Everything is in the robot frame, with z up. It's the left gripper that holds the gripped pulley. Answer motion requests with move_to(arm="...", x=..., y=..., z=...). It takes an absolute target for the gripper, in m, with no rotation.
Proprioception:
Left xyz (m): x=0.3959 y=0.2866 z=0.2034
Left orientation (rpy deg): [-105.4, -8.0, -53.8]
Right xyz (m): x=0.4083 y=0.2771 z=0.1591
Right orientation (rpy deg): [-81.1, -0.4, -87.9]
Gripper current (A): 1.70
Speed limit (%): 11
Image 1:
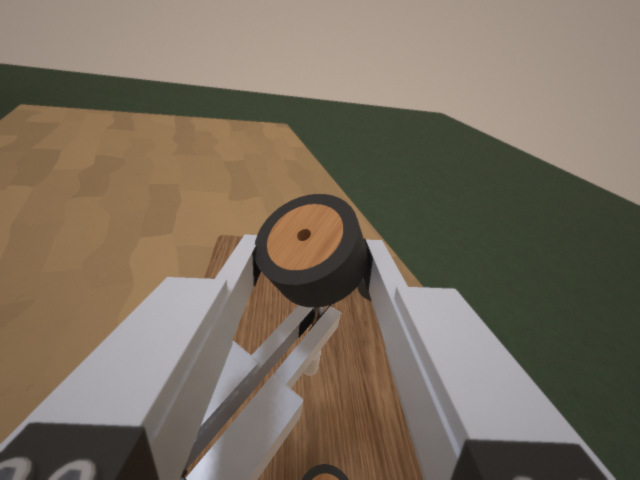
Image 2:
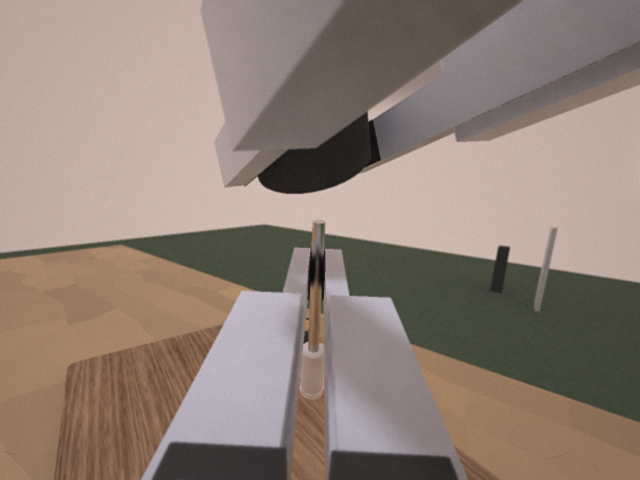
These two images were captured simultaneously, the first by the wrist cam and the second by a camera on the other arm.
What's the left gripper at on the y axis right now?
0.2866 m
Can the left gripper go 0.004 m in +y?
move_to(arm="left", x=0.3959, y=0.2906, z=0.2034)
